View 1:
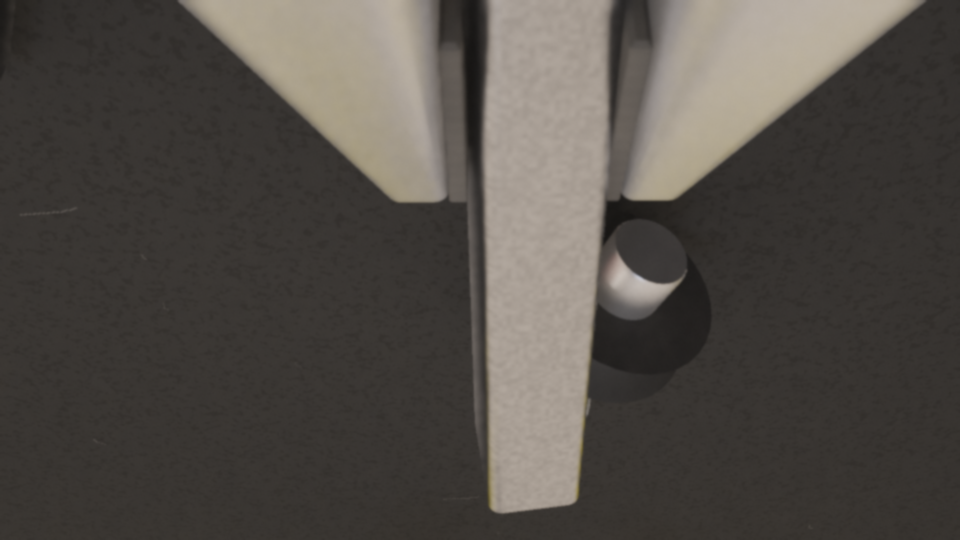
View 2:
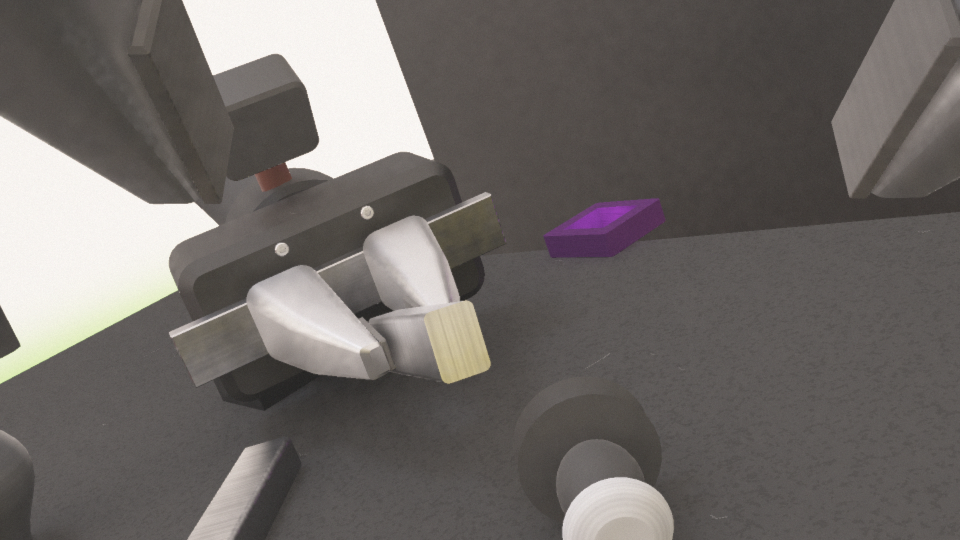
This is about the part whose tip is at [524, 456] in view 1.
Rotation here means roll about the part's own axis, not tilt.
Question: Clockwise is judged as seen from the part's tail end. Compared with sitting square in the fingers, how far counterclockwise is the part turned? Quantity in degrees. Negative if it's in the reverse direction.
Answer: 8

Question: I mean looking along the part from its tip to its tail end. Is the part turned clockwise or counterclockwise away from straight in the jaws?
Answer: clockwise

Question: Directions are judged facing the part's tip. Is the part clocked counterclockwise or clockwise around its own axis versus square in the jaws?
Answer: clockwise

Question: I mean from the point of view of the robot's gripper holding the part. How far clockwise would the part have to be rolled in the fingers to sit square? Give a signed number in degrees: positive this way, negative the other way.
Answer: 8
